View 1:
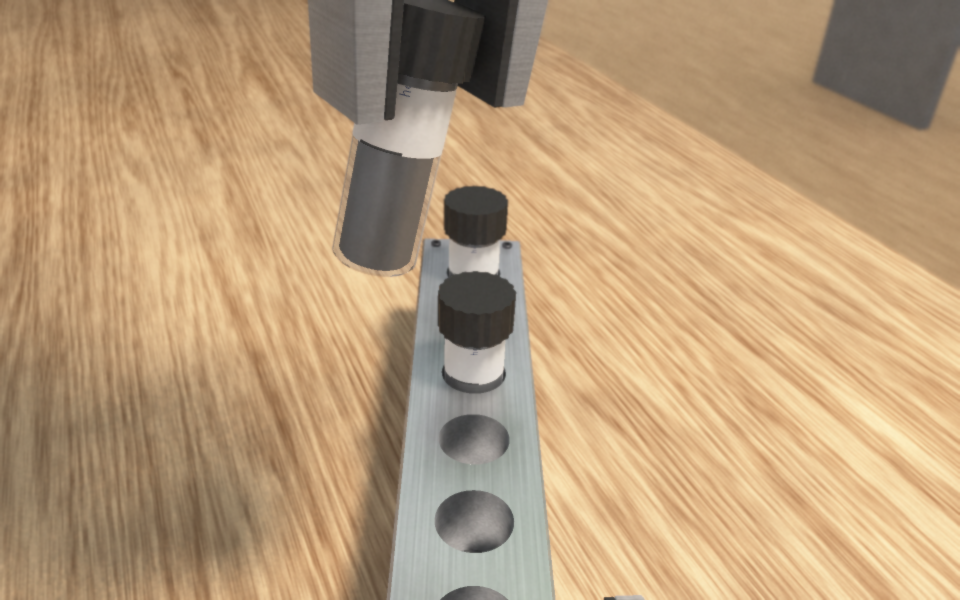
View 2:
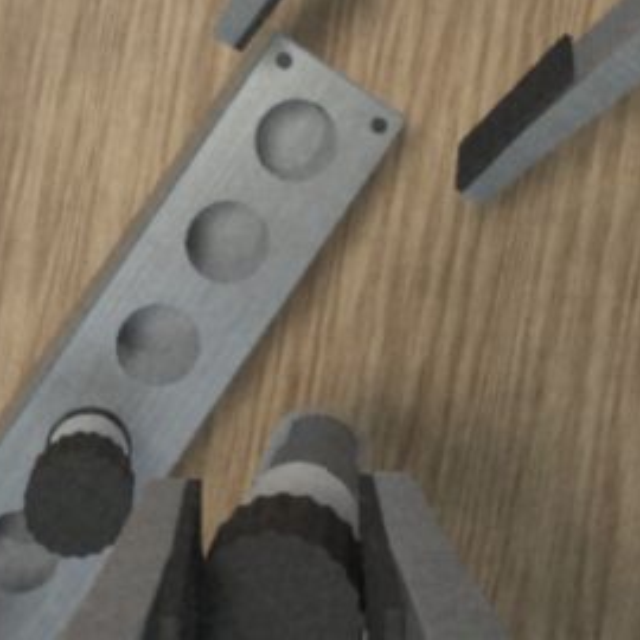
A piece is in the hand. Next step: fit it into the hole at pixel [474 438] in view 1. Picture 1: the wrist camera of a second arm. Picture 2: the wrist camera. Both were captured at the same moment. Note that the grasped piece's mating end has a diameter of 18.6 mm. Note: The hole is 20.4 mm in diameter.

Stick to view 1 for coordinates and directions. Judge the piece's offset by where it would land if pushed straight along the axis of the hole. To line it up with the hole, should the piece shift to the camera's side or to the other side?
the other side

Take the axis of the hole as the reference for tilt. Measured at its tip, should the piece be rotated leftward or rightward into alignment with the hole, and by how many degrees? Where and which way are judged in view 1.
Rightward, 12°

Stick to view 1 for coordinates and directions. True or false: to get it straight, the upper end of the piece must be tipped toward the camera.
True

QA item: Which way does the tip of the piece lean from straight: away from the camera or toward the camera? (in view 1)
The tip leans 7° toward the camera.

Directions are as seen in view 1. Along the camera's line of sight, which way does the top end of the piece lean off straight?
Away from the camera

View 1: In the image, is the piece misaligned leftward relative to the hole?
Yes
